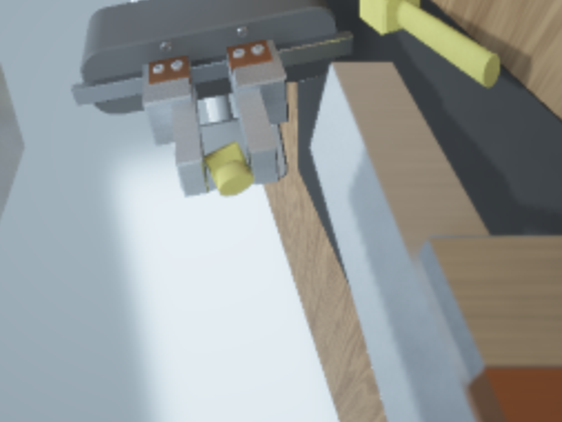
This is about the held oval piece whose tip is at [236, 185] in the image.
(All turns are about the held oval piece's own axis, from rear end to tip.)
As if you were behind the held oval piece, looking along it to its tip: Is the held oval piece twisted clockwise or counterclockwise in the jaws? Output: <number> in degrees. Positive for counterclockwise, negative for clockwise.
-16
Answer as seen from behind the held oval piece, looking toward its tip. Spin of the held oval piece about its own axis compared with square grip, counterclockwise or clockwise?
Clockwise
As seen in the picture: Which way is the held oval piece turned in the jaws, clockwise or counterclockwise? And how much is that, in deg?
Counterclockwise, 16°
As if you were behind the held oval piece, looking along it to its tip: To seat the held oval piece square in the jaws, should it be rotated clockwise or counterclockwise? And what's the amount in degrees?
Counterclockwise, 16°
